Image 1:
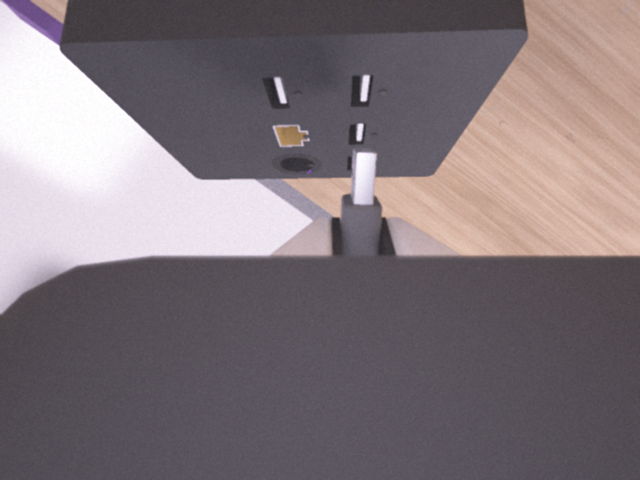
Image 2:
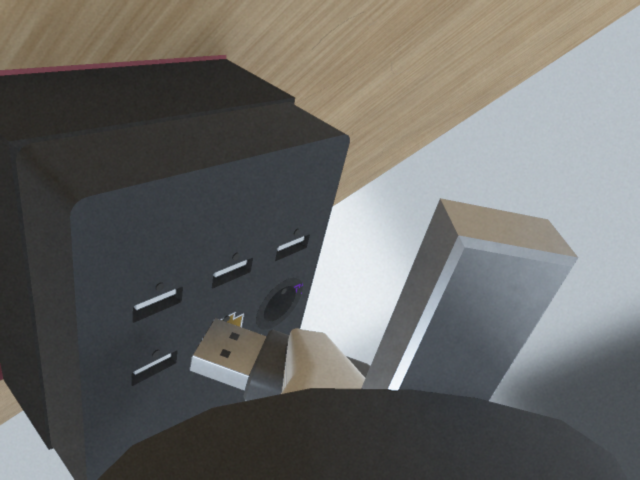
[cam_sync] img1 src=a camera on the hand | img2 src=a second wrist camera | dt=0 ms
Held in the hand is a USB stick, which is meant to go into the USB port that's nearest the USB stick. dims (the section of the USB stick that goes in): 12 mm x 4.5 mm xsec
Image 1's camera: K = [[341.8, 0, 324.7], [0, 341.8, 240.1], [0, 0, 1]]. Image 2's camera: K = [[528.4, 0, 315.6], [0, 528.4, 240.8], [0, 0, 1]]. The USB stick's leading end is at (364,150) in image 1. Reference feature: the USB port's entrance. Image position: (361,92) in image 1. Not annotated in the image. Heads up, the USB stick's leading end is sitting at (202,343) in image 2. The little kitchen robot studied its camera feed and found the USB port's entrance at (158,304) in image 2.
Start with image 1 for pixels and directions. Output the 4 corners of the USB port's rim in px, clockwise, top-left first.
(352,75), (373,74), (369,106), (350,107)
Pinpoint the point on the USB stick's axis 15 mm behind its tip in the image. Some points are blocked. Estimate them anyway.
(360,211)
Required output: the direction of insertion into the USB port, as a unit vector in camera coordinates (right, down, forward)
[0.00, -0.98, 0.20]
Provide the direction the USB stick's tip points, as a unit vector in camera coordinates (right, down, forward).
[0.03, -0.94, -0.33]
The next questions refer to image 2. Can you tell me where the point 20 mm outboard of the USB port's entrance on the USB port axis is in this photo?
(214,361)
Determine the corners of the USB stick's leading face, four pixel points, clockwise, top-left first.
(214,317), (211,332), (188,370), (191,355)
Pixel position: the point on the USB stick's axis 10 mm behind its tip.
(247,359)
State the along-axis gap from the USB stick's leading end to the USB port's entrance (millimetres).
14.9
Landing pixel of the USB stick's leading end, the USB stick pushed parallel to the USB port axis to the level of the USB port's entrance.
(161,301)
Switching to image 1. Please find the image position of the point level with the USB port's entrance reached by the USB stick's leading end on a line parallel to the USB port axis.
(362,94)
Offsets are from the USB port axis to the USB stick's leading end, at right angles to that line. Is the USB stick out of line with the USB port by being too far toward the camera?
No
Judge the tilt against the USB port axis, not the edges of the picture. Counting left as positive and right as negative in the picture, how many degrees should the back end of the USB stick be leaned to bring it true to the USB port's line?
-5°
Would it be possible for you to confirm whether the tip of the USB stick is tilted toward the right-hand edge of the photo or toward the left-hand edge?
It is tilted toward the right-hand edge.
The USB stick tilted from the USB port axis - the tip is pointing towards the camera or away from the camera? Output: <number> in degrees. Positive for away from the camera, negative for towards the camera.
-31
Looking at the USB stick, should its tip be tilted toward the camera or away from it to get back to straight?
away
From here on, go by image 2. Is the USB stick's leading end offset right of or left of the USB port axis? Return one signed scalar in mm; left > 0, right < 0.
-0.9
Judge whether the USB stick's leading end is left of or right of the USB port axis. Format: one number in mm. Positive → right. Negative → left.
0.9
